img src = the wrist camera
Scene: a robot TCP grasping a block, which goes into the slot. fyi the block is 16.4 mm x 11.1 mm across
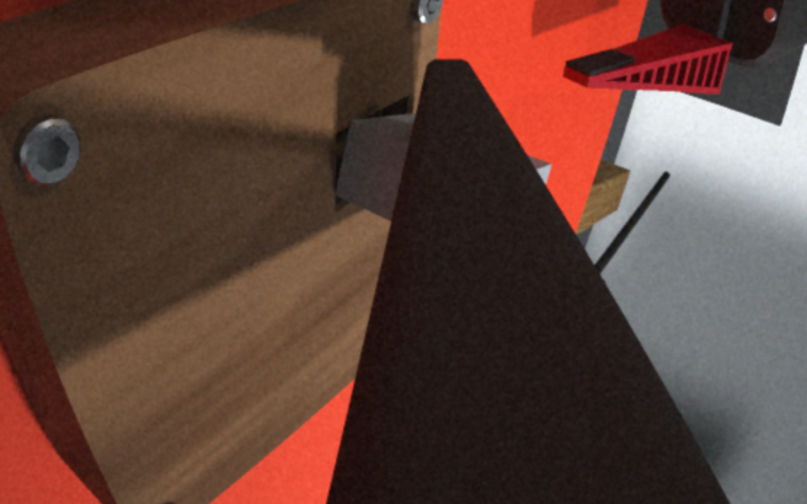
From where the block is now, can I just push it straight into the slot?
Not yet. Twist the block 17 deg counterclockwise, as seen from its rear end. Then push it straight in.
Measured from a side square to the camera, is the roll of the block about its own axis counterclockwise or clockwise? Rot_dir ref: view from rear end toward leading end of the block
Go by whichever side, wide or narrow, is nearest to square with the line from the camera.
counterclockwise
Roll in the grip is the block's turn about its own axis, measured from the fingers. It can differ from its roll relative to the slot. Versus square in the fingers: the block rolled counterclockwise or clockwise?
clockwise
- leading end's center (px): (376, 151)
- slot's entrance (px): (376, 150)
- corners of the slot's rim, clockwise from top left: (339, 135), (412, 96), (406, 162), (338, 207)
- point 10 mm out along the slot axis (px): (431, 173)
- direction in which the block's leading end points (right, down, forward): [-0.81, -0.31, 0.50]
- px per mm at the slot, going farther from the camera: 3.5
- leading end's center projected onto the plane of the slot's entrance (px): (375, 151)
